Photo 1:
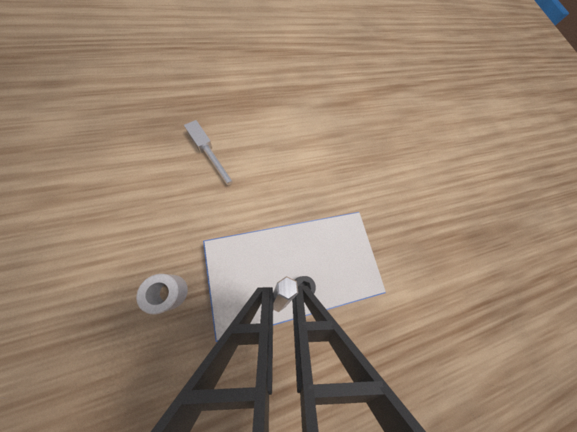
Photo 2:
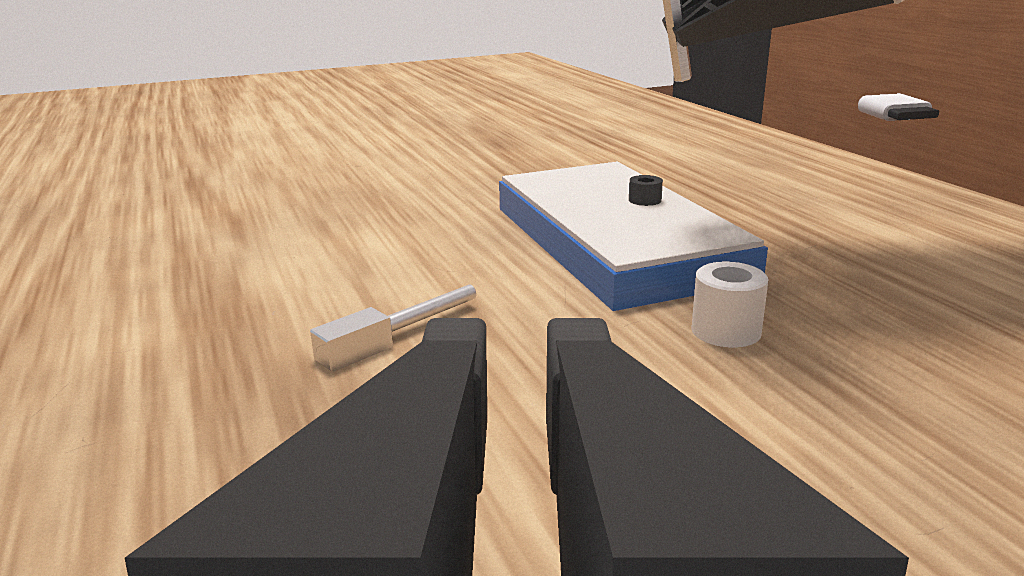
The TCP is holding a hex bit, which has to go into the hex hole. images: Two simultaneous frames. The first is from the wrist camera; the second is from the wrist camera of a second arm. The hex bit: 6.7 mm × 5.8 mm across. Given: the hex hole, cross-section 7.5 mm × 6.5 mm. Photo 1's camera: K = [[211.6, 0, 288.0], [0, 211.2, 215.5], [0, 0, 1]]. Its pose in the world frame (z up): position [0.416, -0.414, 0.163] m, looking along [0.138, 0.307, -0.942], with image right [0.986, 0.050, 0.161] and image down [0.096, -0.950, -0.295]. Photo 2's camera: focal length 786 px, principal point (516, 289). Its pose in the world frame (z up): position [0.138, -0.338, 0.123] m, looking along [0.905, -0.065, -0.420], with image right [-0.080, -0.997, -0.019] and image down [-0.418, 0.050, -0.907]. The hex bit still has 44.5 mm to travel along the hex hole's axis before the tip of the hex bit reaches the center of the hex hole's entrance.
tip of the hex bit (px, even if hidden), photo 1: (277, 303)
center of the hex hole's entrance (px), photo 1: (305, 287)
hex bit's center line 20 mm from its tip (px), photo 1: (283, 294)
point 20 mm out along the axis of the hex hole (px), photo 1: (314, 287)
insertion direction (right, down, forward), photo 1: [-0.16, 0.30, 0.94]
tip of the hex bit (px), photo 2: (683, 79)
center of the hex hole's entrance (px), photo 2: (646, 179)
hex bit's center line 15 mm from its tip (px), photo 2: (677, 38)
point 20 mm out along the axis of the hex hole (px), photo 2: (648, 132)
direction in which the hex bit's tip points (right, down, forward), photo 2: [0.24, 0.86, 0.46]
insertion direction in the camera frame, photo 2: [0.02, 0.91, 0.42]
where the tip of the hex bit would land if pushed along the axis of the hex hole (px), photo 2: (675, 195)
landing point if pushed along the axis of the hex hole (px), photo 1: (269, 296)
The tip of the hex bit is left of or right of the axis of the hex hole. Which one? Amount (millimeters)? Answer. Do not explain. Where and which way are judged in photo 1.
left, 22.4 mm
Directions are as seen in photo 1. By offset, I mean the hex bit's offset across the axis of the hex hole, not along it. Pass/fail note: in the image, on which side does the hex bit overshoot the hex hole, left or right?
Left
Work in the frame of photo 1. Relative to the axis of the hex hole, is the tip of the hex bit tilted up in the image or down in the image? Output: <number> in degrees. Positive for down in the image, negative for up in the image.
13
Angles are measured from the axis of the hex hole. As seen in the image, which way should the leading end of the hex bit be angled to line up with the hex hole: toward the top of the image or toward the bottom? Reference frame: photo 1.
top
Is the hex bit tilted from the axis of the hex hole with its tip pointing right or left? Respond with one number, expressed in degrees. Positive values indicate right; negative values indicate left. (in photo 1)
1
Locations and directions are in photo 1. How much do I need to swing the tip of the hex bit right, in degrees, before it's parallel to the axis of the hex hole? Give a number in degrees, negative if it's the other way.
-1
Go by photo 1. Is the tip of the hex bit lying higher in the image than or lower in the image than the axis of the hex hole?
lower
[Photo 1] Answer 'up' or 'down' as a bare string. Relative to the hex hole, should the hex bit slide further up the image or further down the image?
up
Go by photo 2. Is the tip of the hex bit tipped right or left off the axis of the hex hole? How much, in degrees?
right, 12°
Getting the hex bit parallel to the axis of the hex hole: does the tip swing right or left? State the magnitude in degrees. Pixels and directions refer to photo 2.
left, 12°
